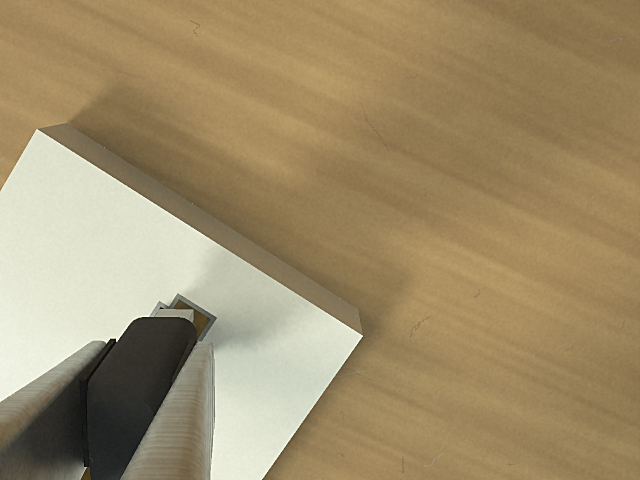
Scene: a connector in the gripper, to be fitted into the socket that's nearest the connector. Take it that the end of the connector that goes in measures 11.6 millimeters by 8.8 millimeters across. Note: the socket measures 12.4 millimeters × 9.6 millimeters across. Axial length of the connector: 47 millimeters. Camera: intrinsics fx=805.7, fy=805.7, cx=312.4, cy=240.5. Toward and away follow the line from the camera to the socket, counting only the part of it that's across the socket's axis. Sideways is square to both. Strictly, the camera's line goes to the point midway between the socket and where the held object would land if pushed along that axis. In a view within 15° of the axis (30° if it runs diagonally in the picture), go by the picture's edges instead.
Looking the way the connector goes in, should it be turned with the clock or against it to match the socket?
With it
